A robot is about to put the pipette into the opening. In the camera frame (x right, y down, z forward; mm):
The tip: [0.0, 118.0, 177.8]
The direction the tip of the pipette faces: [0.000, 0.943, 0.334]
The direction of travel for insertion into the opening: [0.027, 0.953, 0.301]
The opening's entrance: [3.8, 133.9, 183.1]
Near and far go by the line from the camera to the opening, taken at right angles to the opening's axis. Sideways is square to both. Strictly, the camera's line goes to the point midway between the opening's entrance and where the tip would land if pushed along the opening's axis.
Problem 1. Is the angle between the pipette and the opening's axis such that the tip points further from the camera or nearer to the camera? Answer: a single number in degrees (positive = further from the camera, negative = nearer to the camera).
2
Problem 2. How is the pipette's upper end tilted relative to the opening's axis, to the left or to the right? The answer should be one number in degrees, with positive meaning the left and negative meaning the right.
-1
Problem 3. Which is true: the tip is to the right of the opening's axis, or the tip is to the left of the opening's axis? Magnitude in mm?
left, 3.4 mm
